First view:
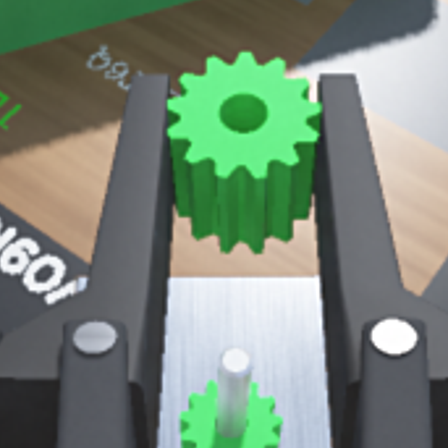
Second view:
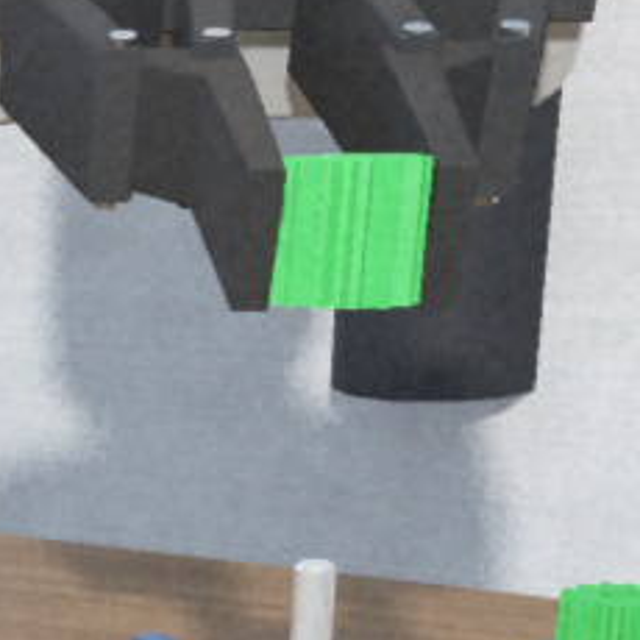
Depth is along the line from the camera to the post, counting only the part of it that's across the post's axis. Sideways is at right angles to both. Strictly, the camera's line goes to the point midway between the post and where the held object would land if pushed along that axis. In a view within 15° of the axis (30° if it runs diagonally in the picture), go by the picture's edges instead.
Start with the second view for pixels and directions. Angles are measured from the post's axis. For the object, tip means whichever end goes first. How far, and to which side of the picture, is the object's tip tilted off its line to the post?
1.8° to the left
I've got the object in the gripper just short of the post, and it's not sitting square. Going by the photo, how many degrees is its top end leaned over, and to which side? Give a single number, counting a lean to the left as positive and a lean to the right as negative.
-1.8°
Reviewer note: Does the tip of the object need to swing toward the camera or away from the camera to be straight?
The tip needs to swing 3.2° away from the camera.
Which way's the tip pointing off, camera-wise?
Toward the camera.
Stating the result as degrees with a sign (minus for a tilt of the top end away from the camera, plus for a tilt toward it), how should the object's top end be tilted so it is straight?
+3.2°
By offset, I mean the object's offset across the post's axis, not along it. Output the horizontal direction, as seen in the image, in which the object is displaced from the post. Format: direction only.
right
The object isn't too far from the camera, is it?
No, it isn't.
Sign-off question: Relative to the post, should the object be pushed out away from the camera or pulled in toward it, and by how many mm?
Out away from the camera, 8 mm
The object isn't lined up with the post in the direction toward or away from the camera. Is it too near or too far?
Too near
